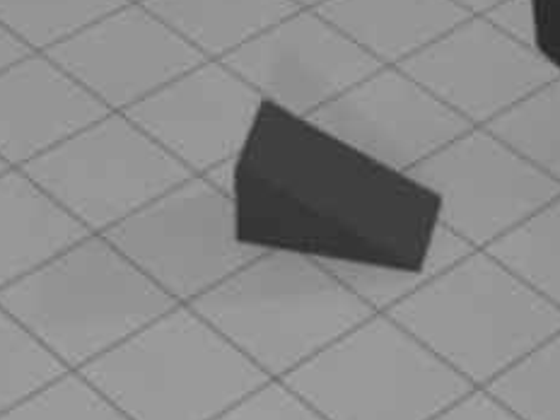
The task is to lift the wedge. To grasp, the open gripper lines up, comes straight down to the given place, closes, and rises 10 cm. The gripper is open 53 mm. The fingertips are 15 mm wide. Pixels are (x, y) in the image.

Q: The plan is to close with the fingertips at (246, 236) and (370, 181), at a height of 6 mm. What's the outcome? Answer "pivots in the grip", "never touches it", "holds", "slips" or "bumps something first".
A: bumps something first
